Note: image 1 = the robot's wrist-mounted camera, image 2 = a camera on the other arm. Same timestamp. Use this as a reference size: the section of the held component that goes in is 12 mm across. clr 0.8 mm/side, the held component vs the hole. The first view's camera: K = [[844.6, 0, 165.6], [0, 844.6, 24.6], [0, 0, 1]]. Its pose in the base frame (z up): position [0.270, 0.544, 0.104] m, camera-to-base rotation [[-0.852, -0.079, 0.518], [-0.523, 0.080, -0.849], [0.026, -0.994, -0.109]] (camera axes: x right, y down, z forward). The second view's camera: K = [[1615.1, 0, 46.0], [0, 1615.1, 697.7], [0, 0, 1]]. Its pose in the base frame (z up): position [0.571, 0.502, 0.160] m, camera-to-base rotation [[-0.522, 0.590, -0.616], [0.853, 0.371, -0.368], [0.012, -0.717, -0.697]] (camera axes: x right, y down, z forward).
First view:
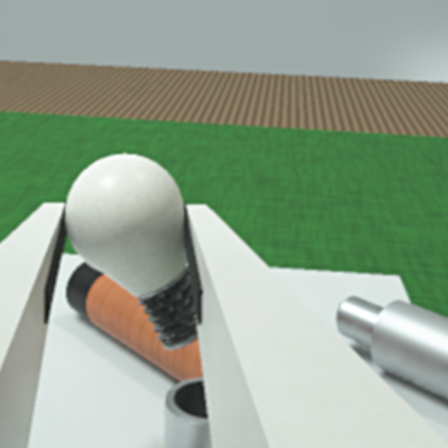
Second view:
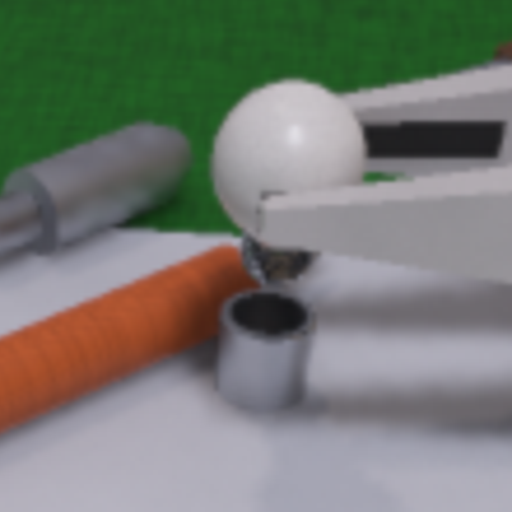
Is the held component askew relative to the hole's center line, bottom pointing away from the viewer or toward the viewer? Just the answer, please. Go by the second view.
Away

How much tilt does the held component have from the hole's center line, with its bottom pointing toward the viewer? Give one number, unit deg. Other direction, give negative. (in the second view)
-31

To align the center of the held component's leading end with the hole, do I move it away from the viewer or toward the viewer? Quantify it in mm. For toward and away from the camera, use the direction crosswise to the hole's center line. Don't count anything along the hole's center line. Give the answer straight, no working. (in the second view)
4 mm away
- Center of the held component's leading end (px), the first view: (190, 332)
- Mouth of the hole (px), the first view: (208, 399)
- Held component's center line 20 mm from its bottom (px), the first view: (139, 241)
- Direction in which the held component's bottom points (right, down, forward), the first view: [0.48, 0.88, 0.02]
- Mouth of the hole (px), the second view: (268, 313)
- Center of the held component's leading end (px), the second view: (275, 255)
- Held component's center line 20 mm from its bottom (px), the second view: (285, 185)
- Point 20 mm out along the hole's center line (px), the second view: (282, 205)
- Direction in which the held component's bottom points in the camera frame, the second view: [0.06, 0.27, 0.96]
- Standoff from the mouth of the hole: 13 mm
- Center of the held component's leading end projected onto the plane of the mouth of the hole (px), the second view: (267, 325)
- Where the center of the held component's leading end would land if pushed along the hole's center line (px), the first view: (188, 396)
